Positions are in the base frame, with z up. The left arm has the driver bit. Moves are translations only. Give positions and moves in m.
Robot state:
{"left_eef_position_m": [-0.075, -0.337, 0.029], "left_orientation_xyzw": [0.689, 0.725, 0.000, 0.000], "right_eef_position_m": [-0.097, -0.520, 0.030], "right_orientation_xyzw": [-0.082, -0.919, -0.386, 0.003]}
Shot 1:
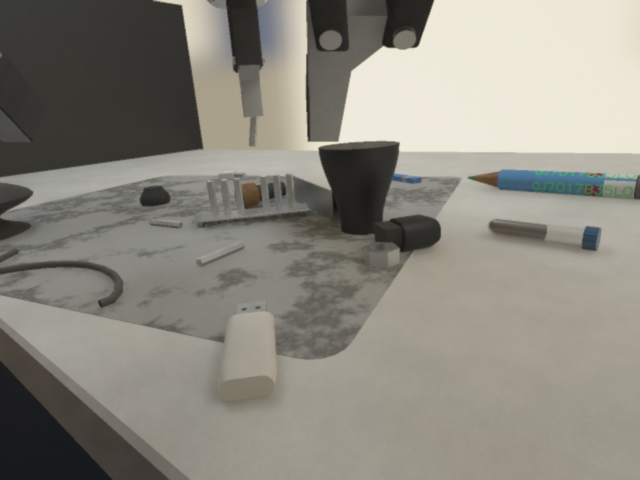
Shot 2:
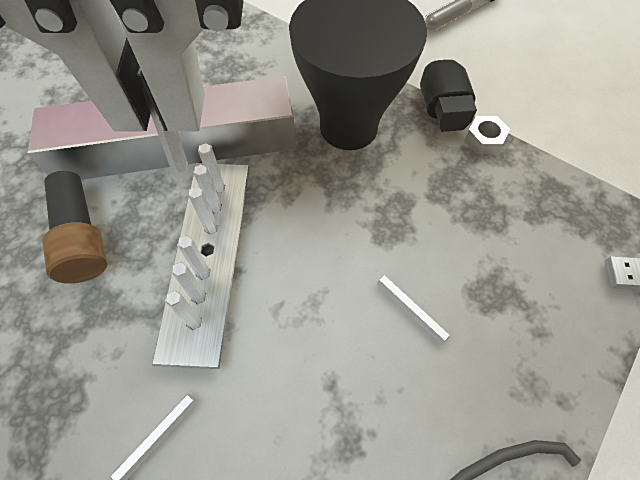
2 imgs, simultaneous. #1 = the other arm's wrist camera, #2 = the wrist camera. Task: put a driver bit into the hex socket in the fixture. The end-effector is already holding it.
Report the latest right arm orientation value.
[-0.082, -0.919, -0.386, 0.003]
